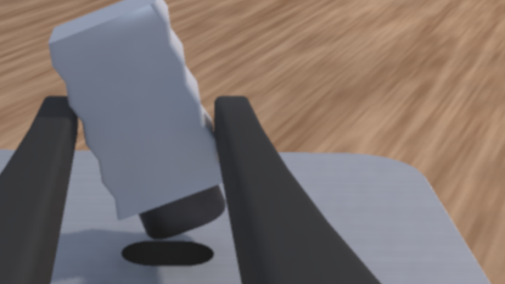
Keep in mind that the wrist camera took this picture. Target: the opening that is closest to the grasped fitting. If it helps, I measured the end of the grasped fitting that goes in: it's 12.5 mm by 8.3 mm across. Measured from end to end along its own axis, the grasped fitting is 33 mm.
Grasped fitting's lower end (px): [187, 221]
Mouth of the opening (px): [167, 253]
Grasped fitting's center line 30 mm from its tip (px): [110, 33]
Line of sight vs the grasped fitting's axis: 69 degrees
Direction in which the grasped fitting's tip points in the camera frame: [0.37, 0.89, 0.27]
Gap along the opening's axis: 2.9 mm
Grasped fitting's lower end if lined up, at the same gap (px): [167, 234]
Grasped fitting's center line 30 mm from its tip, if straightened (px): [189, 18]
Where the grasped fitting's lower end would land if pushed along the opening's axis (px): [186, 239]
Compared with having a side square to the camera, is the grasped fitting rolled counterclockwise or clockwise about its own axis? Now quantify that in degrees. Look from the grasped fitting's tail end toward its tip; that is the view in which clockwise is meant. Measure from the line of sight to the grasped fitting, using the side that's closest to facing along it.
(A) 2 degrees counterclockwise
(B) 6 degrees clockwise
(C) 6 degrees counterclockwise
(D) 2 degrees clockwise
B
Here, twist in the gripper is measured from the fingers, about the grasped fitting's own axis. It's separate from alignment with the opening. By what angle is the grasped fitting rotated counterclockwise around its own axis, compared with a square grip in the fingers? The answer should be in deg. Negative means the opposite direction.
0
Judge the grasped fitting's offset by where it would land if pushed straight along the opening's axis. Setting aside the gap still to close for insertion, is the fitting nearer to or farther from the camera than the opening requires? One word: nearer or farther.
farther
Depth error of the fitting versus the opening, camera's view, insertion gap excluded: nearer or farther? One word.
farther
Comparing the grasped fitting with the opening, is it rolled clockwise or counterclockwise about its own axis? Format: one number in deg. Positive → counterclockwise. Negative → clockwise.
2
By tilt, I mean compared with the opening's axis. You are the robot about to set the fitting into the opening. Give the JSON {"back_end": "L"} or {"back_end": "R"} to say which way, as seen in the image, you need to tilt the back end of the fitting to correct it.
{"back_end": "R"}
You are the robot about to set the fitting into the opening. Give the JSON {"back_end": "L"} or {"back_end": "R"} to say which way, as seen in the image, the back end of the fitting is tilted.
{"back_end": "L"}
